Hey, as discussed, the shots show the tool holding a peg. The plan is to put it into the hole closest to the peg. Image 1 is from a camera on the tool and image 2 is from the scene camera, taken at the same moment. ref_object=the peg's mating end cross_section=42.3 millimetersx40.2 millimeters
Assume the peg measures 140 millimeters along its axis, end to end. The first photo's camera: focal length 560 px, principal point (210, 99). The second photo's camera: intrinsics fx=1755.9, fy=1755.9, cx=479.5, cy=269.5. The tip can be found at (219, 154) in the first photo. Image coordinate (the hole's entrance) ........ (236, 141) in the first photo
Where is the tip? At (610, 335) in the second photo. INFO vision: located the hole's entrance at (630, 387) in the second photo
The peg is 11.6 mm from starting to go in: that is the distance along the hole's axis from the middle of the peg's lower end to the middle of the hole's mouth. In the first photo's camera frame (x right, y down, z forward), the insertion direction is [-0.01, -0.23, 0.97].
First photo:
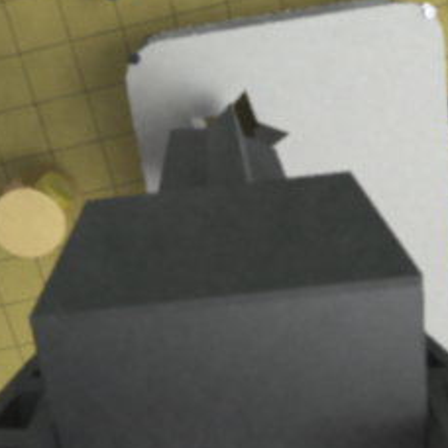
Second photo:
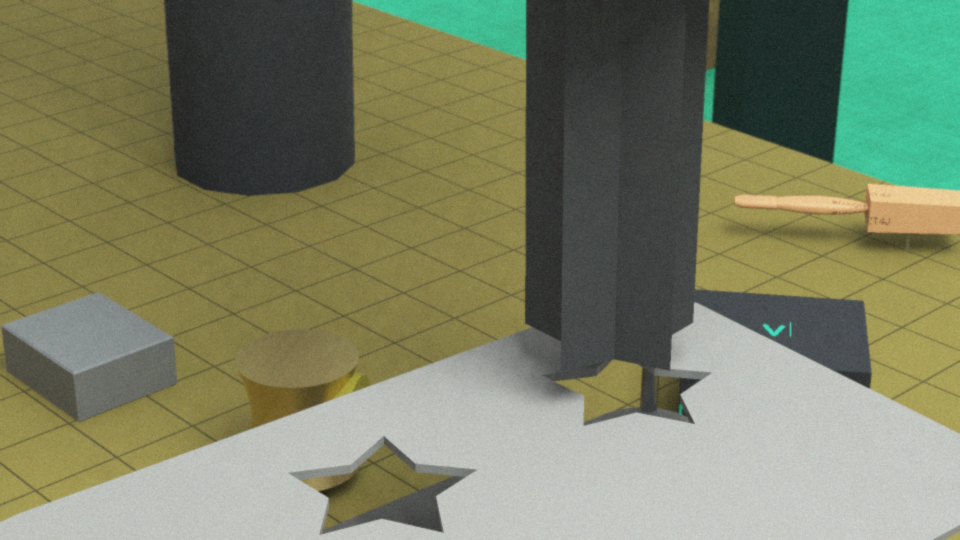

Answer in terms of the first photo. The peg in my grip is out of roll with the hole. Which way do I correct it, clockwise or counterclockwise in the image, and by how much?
Counterclockwise, by 2.5°.
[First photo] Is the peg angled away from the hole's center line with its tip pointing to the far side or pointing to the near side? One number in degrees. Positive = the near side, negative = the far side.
0.8
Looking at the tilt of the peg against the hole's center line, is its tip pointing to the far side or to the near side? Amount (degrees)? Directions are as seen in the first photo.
near side, 0.8°
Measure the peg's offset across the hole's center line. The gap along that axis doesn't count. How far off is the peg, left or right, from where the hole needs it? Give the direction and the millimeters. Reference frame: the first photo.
7 mm left
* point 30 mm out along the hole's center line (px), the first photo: (240, 166)
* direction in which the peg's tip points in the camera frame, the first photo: [-0.01, -0.24, 0.97]
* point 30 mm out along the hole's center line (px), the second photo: (635, 278)
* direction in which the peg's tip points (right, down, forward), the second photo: [0.01, 0.90, 0.43]
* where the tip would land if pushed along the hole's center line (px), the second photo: (609, 376)
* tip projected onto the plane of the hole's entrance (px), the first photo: (219, 145)
